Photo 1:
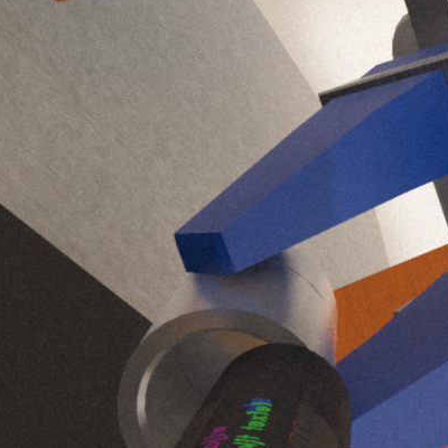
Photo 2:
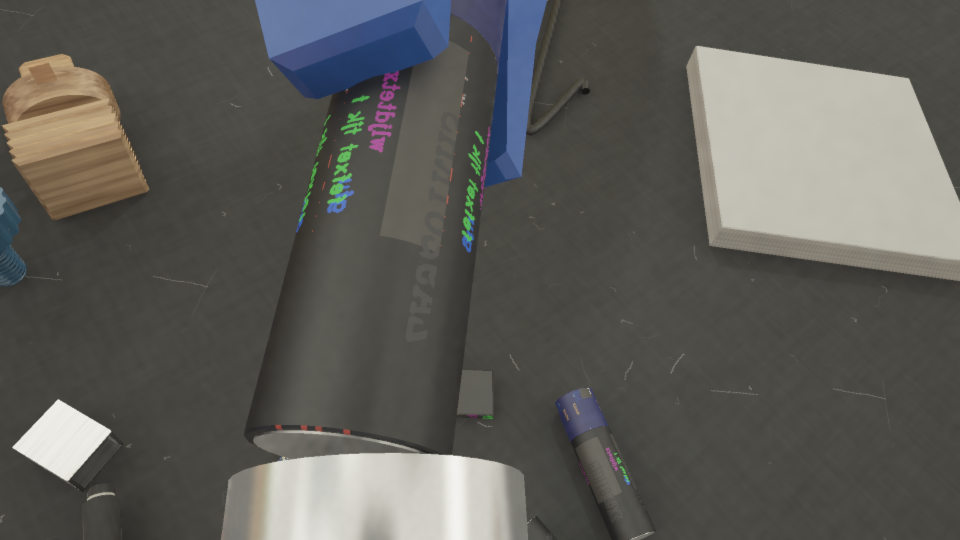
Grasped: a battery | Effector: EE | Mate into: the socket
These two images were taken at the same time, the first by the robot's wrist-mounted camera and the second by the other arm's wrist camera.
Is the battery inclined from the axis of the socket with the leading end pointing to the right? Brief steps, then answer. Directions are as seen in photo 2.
Leading end at (348, 455)
30 mm back along its center line: (400, 176)
If it were straight, that would be at (362, 177)
The difference has a component of 38.2 px to the right
At about 9.26 px/mm, that's 38.2 / 9.26 = 4.1 mm
Its back end leans asin(4.1 / 30) = 8° that way, so its leading end points to the left
Final answer: No
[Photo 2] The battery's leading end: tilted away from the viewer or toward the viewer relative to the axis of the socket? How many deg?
2° away
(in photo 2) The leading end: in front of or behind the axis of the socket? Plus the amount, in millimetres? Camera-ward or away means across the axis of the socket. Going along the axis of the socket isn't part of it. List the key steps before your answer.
Photo 2: leading end at (348, 455), socket at (380, 484)
Photo 1: leading end at (280, 413), socket at (224, 410)
Let g be the gap along the axis, d the offset away from photo 2's camera, and s the offset to the right in photo 2
s ≈ -3.1 mm
In photo 2 it looks 2.5 mm out along the axis: 0.99 g - 0.17 d = 2.5
In photo 1 it looks -1.8 mm out along the axis: 0.5 g + 0.63 d - 0.59 s = -1.8
Solving: g = 1.4 mm, d = -6.8 mm
Final answer: 6.8 mm in front
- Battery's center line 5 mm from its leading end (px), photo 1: (275, 429)
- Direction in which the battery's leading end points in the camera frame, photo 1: [0.05, -0.02, 1.00]
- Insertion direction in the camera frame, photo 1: [0.02, -0.16, 0.99]
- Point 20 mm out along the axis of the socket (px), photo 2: (385, 298)
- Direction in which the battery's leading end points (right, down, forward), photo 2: [-0.10, 0.89, -0.44]
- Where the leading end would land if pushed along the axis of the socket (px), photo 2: (347, 471)
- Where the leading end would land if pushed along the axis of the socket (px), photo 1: (281, 408)
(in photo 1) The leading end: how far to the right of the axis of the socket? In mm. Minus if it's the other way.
7.1
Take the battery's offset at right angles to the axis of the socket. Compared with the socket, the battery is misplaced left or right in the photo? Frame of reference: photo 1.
Right
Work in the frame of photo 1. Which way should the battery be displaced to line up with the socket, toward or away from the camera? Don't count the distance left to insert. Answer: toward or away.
away
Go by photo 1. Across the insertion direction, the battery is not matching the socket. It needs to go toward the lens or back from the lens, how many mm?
Back from the lens, 2.4 mm.
